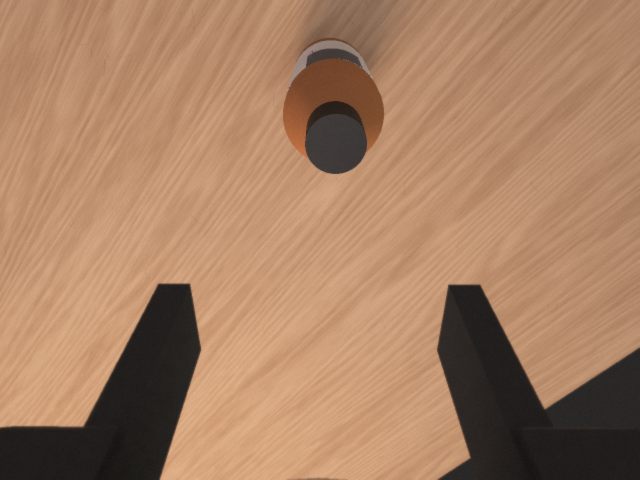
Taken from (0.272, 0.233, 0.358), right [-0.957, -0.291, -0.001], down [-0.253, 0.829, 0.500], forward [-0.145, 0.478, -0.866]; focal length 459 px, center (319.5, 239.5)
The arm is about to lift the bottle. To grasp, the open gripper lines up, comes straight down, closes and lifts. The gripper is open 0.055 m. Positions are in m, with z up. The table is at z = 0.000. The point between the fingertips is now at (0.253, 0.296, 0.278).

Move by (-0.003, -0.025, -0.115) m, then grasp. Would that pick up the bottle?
No.

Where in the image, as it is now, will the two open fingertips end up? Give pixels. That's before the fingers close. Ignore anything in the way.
(279, 94) and (411, 94)

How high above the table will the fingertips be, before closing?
0.163 m

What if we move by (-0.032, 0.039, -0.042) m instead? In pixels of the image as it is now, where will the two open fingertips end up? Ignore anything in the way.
(296, 344) and (451, 344)
